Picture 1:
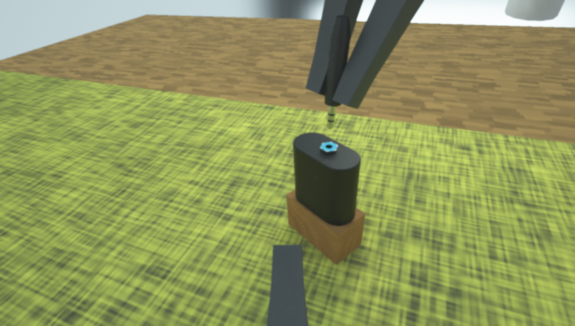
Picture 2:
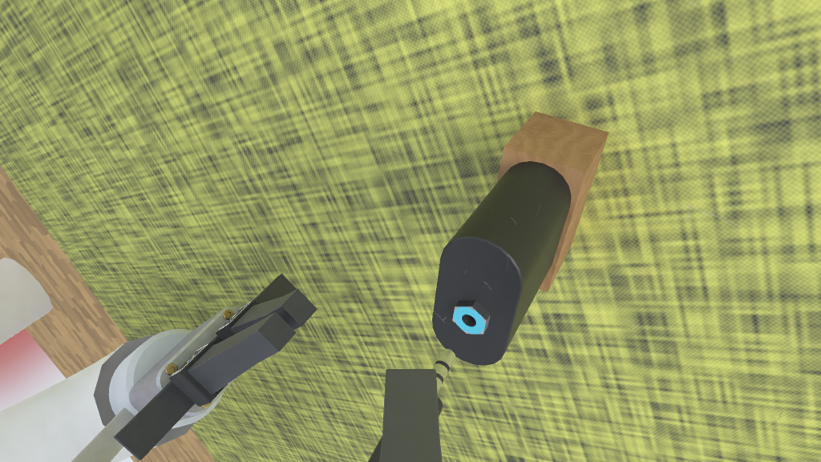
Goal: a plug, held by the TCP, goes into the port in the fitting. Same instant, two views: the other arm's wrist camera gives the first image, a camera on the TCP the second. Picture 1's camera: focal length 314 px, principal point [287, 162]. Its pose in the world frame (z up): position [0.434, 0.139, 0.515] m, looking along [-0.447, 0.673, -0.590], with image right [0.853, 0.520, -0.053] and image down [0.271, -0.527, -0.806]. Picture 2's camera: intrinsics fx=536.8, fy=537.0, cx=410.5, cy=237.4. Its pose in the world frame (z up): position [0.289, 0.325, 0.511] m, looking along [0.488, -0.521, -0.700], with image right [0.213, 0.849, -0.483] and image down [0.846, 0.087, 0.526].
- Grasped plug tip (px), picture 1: [330, 127]
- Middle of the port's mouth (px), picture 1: [329, 146]
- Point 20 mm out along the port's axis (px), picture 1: [330, 113]
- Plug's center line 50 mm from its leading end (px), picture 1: [342, 24]
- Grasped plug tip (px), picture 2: [449, 352]
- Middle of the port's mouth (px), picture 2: [469, 320]
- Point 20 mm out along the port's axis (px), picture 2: [432, 377]
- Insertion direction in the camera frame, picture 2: [0.48, -0.53, 0.70]
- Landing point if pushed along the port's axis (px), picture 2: [469, 321]
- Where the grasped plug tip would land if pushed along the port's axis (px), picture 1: [329, 146]
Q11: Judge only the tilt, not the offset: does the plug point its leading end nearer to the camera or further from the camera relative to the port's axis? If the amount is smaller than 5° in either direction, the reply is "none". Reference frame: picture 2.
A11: none
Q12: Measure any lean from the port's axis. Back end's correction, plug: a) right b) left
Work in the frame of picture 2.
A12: b
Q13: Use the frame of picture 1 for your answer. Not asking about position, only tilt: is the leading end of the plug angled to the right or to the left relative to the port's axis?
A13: Left
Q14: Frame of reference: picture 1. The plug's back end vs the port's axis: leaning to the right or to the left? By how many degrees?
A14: Right, 4°
